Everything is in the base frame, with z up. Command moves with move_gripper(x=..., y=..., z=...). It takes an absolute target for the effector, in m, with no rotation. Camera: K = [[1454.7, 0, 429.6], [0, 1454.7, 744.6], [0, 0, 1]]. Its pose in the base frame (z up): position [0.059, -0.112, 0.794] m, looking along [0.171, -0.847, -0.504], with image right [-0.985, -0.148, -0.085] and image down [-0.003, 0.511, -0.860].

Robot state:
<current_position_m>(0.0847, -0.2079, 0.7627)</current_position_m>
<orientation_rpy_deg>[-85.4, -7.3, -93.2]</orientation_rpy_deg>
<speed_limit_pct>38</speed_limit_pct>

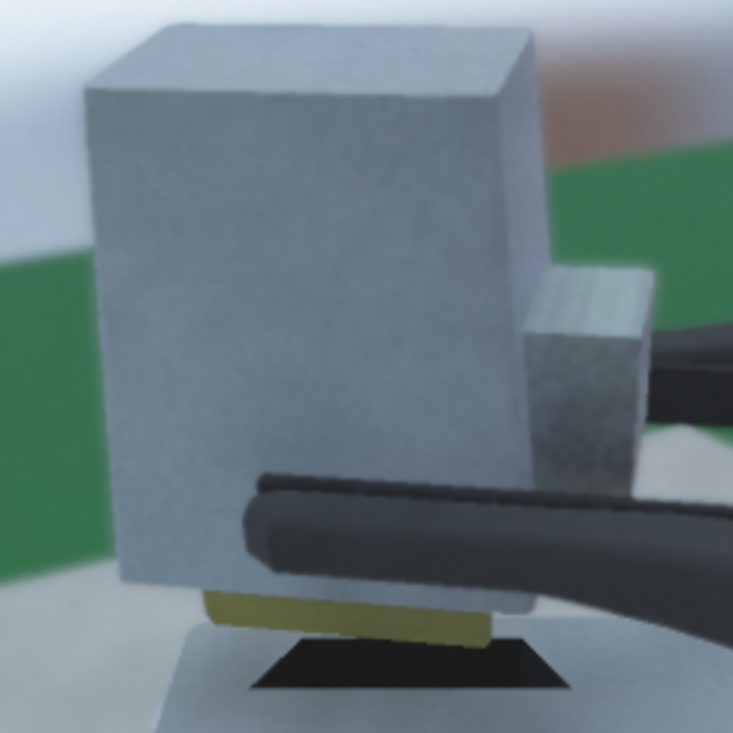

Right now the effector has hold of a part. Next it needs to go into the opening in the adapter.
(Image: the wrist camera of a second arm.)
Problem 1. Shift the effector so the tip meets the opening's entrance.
move_gripper(x=0.0811, y=-0.2085, z=0.7580)
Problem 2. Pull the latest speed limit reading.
38%
